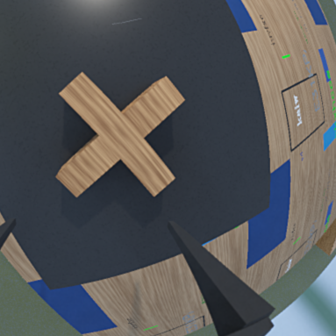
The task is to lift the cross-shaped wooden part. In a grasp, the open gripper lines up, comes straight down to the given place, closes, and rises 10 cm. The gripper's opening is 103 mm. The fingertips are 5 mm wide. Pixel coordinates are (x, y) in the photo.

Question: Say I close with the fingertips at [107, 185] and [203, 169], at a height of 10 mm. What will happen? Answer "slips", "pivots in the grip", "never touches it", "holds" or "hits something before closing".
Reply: slips
